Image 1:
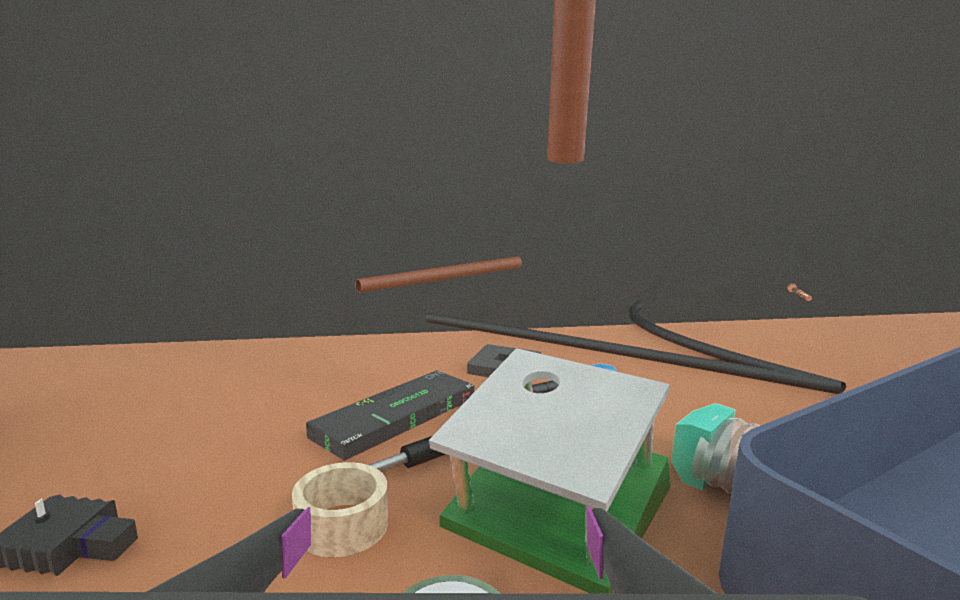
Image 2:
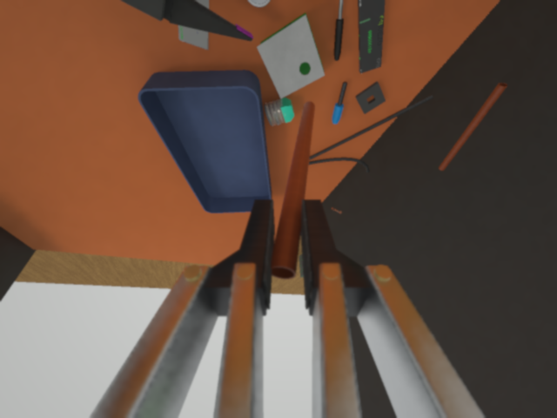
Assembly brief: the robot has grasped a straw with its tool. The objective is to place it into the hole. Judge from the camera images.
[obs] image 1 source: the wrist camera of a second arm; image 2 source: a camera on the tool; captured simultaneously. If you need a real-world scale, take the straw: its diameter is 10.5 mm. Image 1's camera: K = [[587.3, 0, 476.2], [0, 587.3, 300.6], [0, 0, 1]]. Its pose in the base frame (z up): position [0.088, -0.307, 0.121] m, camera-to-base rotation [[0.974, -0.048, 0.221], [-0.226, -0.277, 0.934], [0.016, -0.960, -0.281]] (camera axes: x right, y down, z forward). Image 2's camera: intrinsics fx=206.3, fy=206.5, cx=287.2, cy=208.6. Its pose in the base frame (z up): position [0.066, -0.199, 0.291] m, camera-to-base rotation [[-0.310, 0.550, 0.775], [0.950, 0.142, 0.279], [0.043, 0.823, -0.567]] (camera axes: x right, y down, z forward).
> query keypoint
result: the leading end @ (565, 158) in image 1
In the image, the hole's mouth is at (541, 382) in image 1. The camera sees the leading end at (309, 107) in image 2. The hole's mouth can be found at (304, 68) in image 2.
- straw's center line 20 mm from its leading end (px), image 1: (569, 85)
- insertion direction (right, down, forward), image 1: [0.11, 0.88, 0.46]
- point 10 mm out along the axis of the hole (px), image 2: (304, 70)
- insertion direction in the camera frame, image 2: [0.06, -0.69, 0.72]
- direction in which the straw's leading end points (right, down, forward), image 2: [0.13, -0.73, 0.67]
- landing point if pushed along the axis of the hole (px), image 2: (308, 87)
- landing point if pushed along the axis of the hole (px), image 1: (573, 356)
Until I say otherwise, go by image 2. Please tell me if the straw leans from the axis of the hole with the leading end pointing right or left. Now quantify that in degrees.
4° right
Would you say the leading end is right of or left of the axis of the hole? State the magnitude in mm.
5 mm right
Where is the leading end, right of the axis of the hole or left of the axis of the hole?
right
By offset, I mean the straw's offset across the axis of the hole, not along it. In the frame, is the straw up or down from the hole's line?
It's down from the line in the frame.
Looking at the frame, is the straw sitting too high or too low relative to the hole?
Too low
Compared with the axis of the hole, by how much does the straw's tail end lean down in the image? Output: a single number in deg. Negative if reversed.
4
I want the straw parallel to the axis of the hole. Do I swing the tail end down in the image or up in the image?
up
